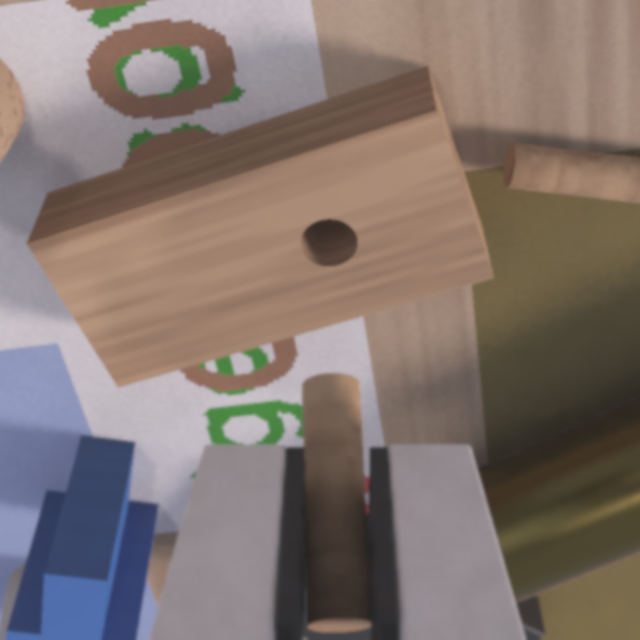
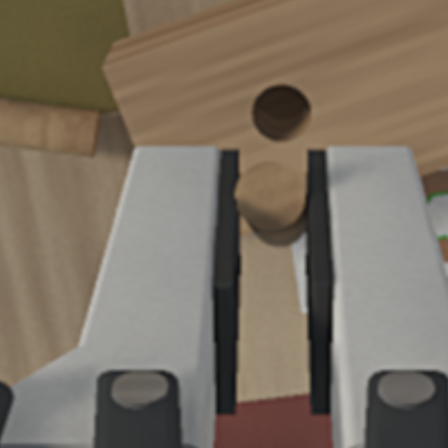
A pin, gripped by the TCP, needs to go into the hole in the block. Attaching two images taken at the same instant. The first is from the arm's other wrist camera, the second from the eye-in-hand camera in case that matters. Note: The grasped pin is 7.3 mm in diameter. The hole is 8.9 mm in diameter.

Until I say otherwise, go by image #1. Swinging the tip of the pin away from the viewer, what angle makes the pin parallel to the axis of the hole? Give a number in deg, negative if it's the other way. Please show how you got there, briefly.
If it were straight, the pin would be seen about 41° from end-on
It's seen about 67° from end-on
Its tail end leans 67 - 41 = 26° away from the viewer, so its tip points toward the viewer
Answer: 26
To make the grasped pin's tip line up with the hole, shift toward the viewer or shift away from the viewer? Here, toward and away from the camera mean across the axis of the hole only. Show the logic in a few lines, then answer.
Image #1: tip at (330, 384), hole at (329, 243)
Image #2: tip at (279, 218), hole at (281, 113)
Let g be the gap along the axis, d the offset away from image #1's camera, and s the offset to the right in image #1
s ≈ 0.0 mm
In image #1 it looks 17.8 mm out along the axis: 0.55 g + 0.83 d = 17.8
In image #2 it looks 13.1 mm out along the axis: 0.28 g - 0.96 d + 0.02 s = 13.1
Solving: g = 36.8 mm, d = -2.9 mm
Answer: away
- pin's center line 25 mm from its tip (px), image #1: (338, 586)
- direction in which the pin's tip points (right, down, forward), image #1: [-0.04, -0.87, 0.50]
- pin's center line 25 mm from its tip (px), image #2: (271, 199)
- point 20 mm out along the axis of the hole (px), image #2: (280, 155)
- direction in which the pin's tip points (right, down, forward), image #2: [0.04, 0.06, 1.00]
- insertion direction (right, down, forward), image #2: [0.01, -0.38, 0.93]
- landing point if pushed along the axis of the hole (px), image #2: (281, 132)
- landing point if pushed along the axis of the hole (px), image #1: (329, 227)
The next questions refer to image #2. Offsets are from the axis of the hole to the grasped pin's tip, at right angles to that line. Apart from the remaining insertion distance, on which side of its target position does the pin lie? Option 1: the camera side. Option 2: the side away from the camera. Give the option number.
2
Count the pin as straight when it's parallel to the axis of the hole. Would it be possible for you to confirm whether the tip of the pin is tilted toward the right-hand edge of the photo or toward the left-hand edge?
It is tilted toward the right-hand edge.
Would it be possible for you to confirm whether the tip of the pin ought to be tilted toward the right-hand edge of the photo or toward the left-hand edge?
It ought to be tilted toward the left-hand edge.
